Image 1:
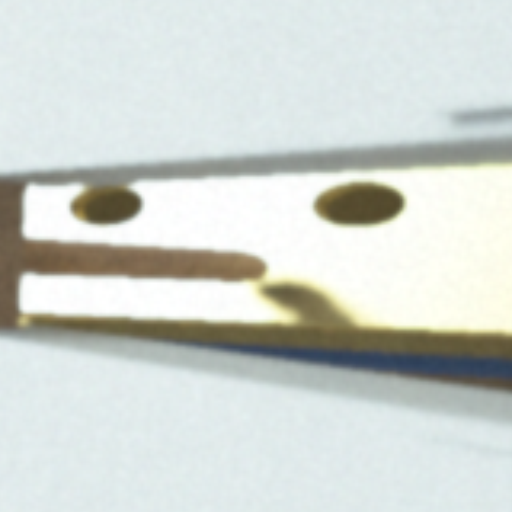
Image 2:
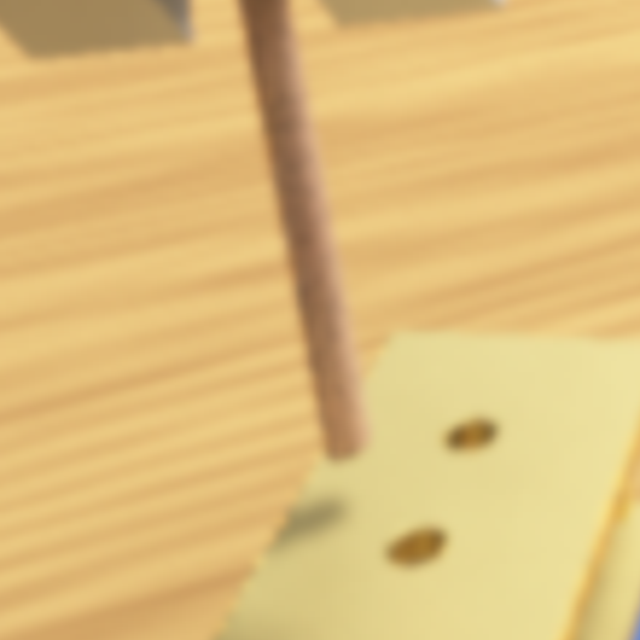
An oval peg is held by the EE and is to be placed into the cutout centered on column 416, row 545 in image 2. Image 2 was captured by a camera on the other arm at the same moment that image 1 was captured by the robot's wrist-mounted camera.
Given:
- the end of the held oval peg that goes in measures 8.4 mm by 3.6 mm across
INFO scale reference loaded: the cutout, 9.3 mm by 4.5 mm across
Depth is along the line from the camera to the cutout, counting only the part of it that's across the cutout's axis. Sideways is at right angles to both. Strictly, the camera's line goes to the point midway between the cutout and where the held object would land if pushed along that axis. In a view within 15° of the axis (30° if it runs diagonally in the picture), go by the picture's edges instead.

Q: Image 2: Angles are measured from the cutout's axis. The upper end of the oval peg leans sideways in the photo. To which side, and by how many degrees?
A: Left, 8°
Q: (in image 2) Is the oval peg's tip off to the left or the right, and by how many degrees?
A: The right, 8°
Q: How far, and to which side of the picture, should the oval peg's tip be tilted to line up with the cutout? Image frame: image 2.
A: 8° to the left
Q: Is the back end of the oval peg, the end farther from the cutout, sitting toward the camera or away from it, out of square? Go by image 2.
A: Away from it
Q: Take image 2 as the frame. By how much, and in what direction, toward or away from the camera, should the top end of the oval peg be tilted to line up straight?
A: 2° toward the camera
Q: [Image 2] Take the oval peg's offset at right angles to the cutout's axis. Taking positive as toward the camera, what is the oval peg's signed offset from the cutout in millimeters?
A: -11.3 mm
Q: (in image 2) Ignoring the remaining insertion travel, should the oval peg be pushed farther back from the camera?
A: No.
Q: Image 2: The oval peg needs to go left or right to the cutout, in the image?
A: Right
